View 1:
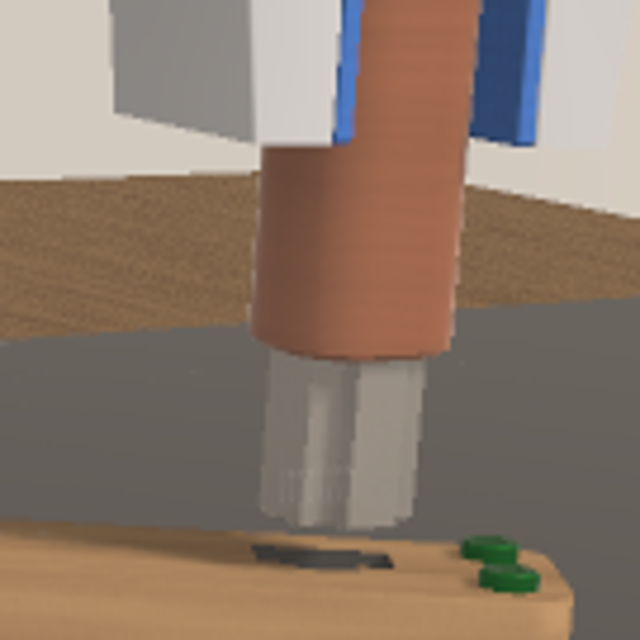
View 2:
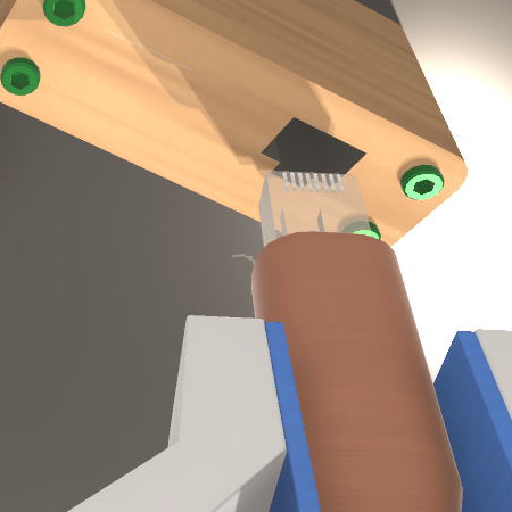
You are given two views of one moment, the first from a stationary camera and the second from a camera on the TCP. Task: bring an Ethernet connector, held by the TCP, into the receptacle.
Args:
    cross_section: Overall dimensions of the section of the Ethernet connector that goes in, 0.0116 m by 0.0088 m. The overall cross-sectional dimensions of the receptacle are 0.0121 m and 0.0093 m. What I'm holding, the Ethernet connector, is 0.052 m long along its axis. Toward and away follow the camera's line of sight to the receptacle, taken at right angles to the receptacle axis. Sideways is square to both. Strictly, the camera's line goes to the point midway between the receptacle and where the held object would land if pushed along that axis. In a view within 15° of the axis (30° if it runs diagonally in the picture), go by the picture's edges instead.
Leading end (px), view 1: [335, 515]
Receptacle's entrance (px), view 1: [322, 557]
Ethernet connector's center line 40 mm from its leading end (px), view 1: [372, 52]
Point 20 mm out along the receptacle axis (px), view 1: [340, 330]
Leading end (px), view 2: [305, 189]
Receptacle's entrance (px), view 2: [313, 153]
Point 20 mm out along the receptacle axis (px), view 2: [340, 254]
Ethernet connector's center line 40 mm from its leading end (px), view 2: [356, 446]
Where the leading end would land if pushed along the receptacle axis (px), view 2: [301, 169]
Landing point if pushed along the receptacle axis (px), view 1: [331, 564]
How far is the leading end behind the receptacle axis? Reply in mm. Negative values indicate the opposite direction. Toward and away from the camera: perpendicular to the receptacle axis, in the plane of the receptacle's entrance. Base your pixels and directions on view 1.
-3.1
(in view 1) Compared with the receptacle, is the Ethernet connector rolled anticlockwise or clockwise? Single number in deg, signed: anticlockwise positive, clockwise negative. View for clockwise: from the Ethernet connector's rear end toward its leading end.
28.2
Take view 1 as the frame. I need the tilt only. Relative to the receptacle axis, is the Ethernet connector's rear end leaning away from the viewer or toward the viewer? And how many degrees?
Toward, 2.1°
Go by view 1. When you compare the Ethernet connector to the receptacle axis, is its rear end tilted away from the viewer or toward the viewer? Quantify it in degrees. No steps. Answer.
Toward, 2.1°
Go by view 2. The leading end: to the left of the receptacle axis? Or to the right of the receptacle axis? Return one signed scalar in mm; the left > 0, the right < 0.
2.1
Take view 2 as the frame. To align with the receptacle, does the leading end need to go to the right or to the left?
Right
